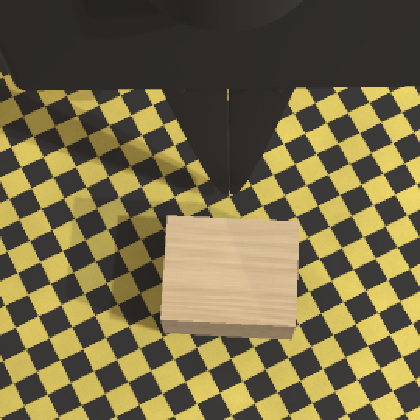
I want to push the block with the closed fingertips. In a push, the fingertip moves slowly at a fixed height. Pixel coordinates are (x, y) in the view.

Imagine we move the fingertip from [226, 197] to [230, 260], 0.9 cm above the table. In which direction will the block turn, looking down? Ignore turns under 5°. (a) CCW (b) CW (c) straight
c
